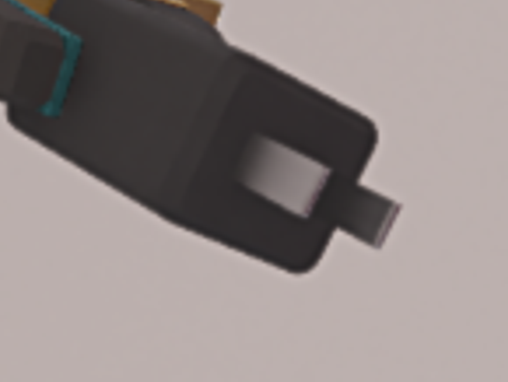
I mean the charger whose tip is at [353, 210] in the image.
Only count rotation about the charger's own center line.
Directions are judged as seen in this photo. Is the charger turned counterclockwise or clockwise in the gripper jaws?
Clockwise
